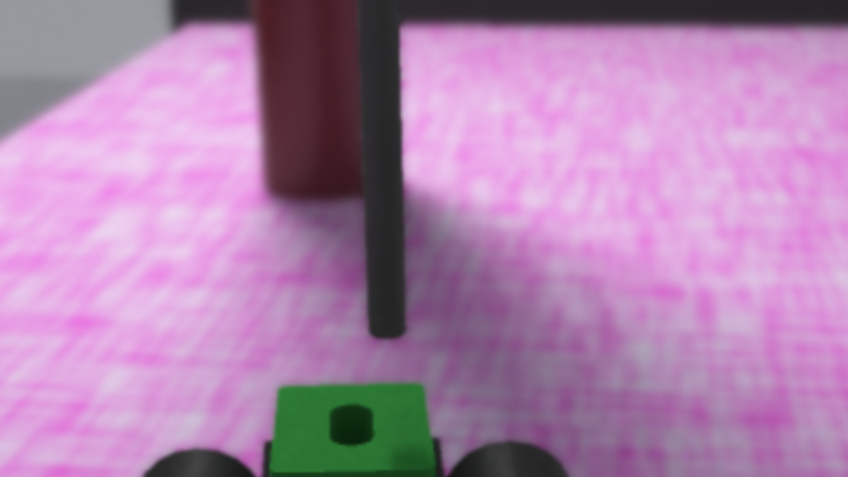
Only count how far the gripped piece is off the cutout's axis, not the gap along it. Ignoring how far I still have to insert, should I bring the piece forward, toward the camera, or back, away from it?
I should bring it forward.
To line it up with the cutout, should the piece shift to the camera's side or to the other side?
the camera's side
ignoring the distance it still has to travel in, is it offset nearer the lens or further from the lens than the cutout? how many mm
further from the lens, 1.4 mm
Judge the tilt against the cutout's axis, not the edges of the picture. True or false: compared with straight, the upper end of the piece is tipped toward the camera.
True
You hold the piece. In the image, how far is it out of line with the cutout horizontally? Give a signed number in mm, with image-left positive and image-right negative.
-2.9 mm
